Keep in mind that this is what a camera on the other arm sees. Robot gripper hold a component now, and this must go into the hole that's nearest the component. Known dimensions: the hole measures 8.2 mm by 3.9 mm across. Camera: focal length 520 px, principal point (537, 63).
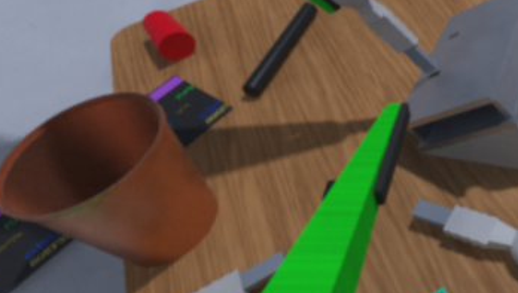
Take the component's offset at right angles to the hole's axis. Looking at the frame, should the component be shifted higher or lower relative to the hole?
Lower

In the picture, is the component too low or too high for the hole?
It's too high in the picture.
